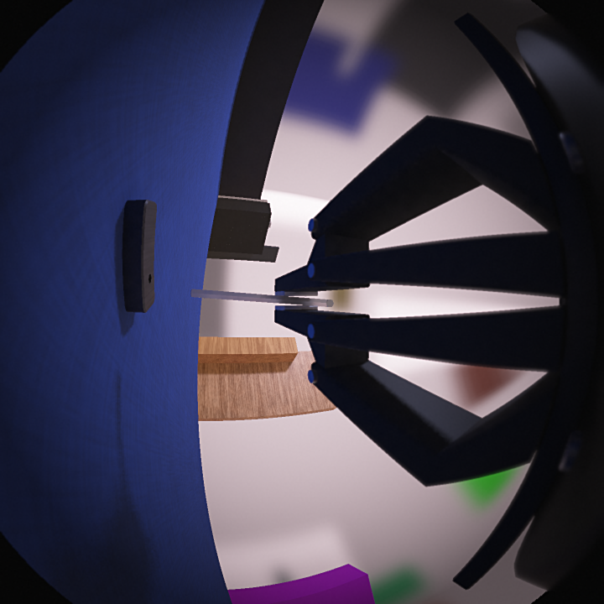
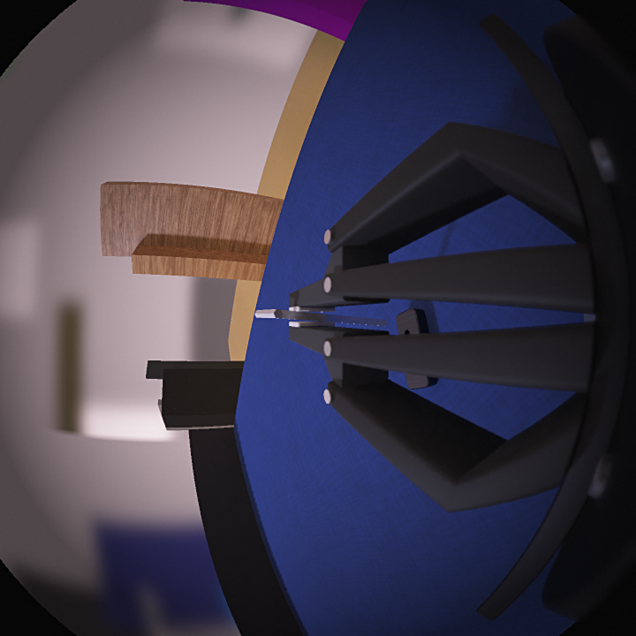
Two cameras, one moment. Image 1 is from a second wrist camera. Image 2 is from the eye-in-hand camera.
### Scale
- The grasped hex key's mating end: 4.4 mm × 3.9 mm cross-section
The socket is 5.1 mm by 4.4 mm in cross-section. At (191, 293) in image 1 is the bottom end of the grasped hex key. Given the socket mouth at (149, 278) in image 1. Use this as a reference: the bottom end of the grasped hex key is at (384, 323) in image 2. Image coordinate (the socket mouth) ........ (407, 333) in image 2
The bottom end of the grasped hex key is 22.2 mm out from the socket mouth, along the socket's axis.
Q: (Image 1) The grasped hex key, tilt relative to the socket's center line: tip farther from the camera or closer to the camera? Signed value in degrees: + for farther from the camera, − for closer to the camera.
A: 5
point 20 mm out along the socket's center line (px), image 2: (385, 333)
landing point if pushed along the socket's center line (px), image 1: (148, 291)
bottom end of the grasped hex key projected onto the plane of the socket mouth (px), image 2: (408, 323)
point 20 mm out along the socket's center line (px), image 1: (187, 279)
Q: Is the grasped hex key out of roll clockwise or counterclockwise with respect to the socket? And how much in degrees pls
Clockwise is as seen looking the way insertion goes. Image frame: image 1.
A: Unclear from this view: somewhere between 27 degrees clockwise and 20 degrees counterclockwise. I'd look again from closer, or from another side.
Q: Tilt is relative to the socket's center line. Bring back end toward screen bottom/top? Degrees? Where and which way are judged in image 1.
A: Toward screen top, 2°
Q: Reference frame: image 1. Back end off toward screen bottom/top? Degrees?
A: Toward screen bottom, 2°
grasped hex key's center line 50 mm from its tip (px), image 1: (291, 300)
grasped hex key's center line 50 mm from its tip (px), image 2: (314, 316)
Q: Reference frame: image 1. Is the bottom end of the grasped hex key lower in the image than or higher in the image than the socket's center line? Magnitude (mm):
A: lower, 6.3 mm
